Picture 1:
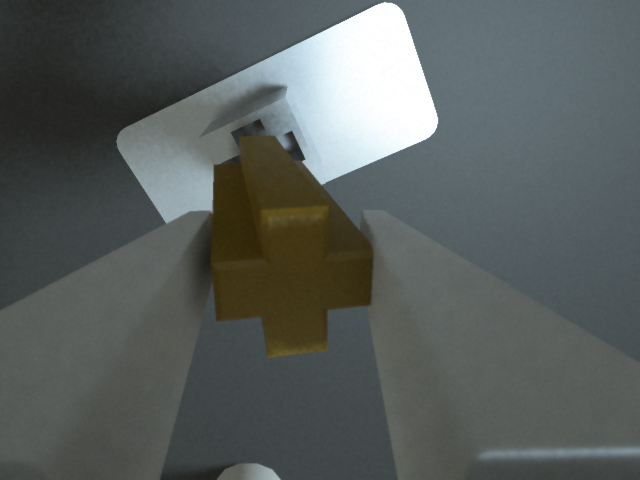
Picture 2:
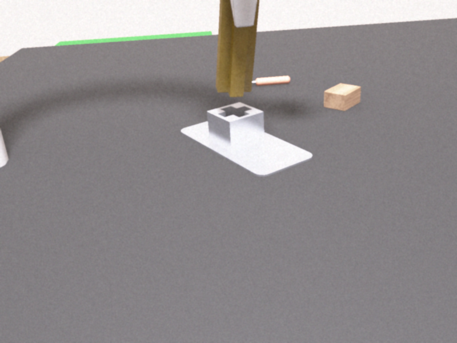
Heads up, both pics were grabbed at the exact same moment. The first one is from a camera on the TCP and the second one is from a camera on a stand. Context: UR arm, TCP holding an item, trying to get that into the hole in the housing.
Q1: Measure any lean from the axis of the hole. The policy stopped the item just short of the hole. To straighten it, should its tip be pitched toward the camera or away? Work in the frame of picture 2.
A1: Its tip should be pitched toward the camera.

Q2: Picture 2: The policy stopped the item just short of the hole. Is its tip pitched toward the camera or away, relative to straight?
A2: Its tip is pitched away from the camera.

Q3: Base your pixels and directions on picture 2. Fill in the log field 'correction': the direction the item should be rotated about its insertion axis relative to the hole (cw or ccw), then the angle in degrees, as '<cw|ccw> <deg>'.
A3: ccw 25

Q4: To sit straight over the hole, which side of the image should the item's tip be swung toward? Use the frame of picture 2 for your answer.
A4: Right

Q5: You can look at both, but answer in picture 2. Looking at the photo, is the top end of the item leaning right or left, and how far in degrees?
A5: Right, 7°
